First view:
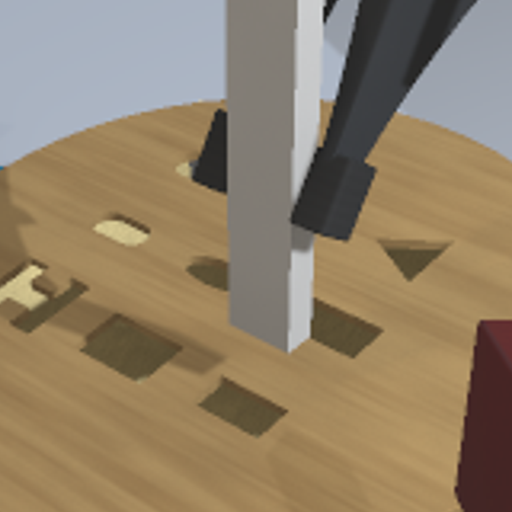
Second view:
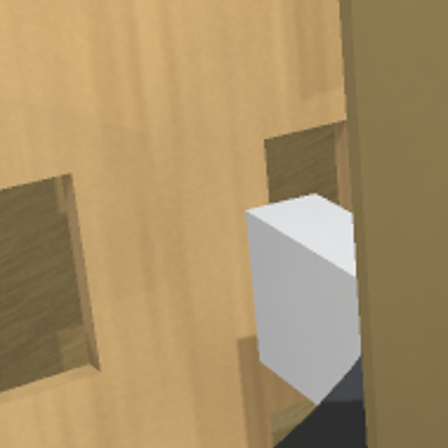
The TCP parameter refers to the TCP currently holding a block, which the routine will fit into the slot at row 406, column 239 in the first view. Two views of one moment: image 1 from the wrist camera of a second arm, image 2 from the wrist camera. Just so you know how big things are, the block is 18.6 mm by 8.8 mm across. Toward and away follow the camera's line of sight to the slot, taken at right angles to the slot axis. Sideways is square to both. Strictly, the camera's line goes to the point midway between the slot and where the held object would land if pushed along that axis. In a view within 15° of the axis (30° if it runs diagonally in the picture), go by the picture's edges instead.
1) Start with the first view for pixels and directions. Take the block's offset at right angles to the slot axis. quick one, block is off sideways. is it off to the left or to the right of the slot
to the right
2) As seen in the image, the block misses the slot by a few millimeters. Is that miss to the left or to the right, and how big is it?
To the right, 9 mm
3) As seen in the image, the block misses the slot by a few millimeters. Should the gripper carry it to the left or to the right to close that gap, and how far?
To the left, 9 mm
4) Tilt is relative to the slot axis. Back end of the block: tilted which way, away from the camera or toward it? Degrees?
Away from the camera, 3°
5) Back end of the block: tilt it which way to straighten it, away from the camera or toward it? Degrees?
Toward the camera, 3°
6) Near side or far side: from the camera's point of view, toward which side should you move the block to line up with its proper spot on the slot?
Near side
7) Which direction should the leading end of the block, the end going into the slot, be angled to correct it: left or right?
right
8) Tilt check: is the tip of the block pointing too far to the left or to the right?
left
